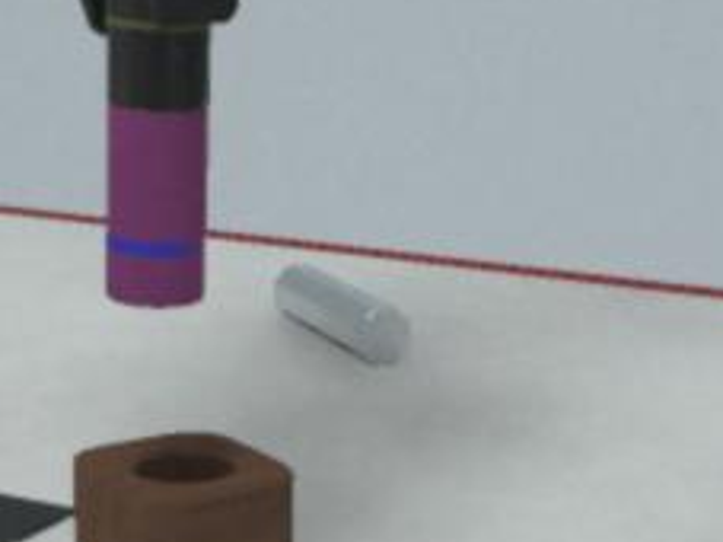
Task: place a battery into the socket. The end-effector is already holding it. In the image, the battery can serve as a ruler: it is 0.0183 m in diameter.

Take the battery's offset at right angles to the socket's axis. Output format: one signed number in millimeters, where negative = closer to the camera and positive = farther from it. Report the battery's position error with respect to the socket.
-4.5
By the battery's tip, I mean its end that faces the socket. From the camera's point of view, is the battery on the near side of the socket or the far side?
The near side.
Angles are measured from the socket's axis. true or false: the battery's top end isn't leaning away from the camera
true
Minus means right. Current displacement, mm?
5.3 mm
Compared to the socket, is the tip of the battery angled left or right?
Left.
